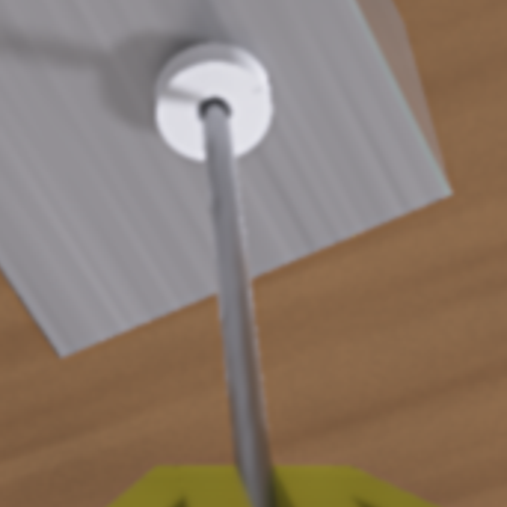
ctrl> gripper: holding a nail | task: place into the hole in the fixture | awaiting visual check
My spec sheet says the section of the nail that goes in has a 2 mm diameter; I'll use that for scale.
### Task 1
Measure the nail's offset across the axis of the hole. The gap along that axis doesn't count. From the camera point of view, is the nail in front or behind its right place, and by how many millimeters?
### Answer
In front, 1 mm
